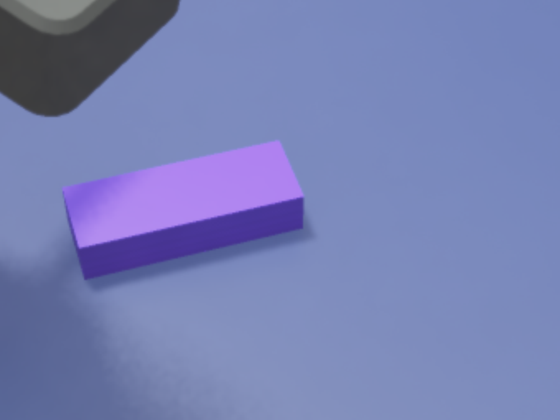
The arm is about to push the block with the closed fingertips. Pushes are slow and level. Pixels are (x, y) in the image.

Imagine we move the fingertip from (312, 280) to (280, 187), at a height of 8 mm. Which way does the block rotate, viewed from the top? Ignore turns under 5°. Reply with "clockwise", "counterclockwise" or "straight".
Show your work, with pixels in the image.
In the image, it goes mostly up.
The center of mass is at (184, 208).
The push's line passes right of the center of mass.
Pushing up, right of the center of mass, turns it counterclockwise.
Answer: counterclockwise
